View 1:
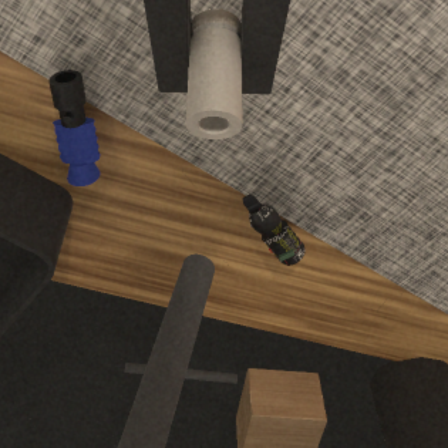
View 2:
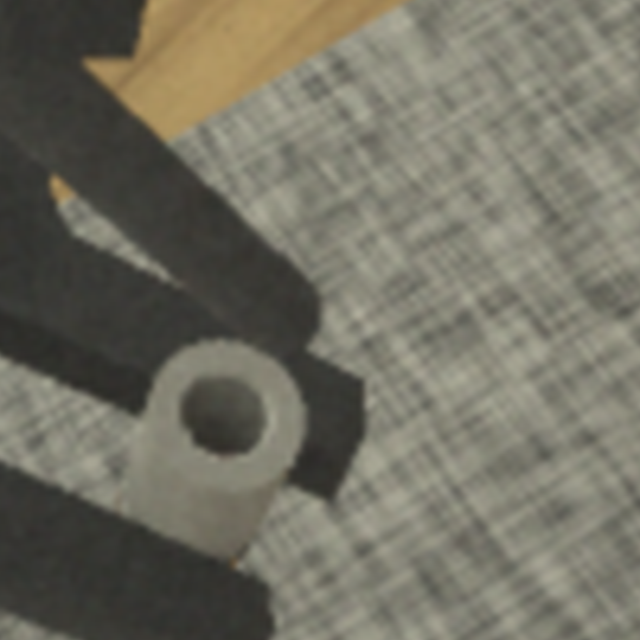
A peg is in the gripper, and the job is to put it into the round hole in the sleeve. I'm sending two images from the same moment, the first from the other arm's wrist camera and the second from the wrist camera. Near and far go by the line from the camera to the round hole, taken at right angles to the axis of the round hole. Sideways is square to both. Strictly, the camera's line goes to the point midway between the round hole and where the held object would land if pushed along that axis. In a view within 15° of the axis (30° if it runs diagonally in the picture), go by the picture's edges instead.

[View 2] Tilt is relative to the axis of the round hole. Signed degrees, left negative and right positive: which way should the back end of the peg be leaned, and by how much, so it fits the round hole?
+28°
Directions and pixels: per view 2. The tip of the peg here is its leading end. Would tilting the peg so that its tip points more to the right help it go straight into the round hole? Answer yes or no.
no
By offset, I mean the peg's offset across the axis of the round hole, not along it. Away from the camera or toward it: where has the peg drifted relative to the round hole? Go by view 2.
Toward it
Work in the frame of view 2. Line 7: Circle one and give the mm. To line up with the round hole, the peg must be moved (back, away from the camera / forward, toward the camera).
Back, away from the camera, 2 mm
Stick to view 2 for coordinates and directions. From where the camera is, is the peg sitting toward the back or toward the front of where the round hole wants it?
front
